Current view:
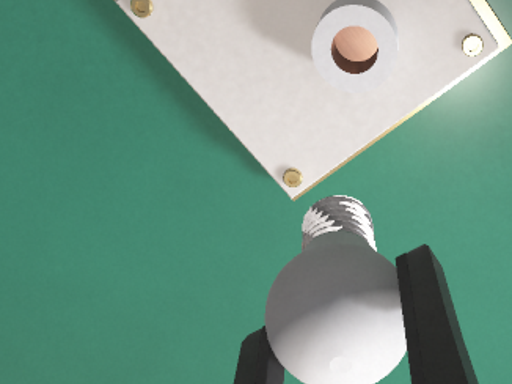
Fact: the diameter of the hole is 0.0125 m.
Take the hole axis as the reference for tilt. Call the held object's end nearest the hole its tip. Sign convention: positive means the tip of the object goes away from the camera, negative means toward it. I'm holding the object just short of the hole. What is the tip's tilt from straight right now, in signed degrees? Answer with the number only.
-2

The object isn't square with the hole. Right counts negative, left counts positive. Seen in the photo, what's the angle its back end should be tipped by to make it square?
5°

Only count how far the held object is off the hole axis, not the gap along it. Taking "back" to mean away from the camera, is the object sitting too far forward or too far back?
too far back

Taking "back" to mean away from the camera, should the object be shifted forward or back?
forward
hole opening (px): (354, 50)
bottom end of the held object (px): (338, 225)
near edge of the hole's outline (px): (359, 26)
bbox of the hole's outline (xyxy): [330, 25, 378, 74]
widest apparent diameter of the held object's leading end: 69 px
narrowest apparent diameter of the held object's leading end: 59 px
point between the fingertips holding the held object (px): (339, 298)
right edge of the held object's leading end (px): (371, 230)
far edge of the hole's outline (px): (350, 73)
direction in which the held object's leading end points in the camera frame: [-0.05, -0.59, 0.81]
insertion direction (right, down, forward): [0.04, -0.54, 0.84]
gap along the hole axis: 9.0 cm
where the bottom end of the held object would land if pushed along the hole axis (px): (364, 68)
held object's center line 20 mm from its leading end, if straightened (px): (327, 288)
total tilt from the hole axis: 6°
